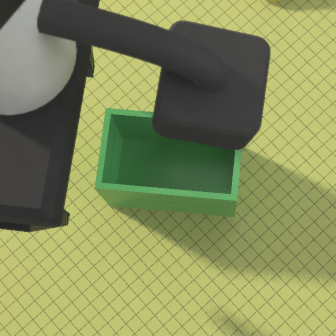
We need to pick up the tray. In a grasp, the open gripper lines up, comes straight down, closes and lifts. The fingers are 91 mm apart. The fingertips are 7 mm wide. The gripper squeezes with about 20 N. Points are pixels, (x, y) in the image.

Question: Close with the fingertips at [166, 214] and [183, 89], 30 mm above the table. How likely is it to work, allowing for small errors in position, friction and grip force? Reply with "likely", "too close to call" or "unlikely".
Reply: likely
